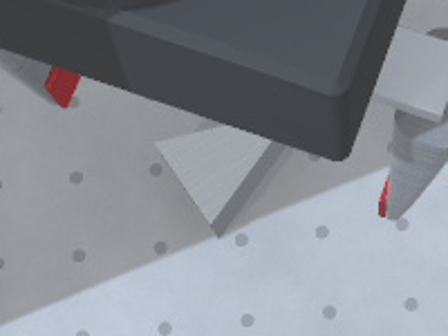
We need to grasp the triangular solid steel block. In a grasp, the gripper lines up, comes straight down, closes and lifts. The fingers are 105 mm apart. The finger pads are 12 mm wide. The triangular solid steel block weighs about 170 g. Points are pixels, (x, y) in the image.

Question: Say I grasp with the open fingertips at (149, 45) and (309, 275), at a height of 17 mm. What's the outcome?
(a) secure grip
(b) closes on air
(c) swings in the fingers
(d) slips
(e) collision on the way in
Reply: a
